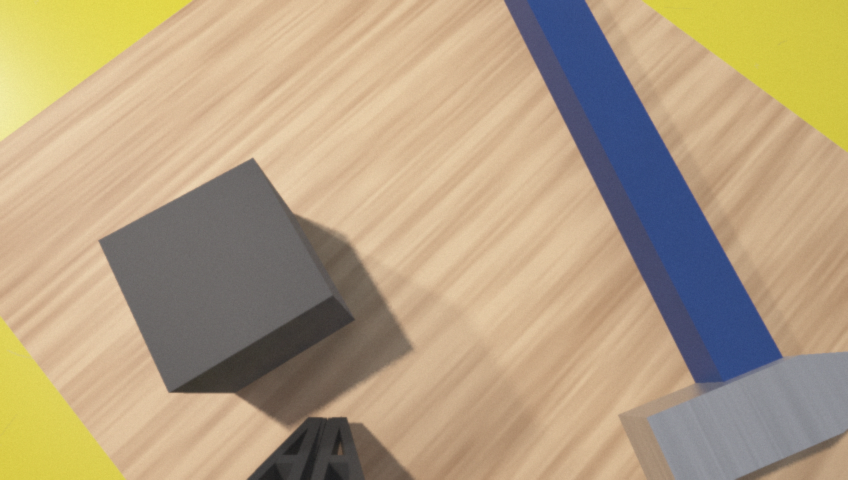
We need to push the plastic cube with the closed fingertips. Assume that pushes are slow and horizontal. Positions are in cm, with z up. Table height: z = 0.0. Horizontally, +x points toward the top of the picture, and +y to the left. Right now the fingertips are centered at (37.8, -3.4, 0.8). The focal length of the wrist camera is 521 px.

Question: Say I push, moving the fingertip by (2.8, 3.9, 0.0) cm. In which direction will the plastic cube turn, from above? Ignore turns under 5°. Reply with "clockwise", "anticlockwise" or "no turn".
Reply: clockwise

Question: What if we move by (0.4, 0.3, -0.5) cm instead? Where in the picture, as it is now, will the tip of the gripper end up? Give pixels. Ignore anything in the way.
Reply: (322, 409)

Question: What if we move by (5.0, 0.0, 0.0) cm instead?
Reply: (335, 272)
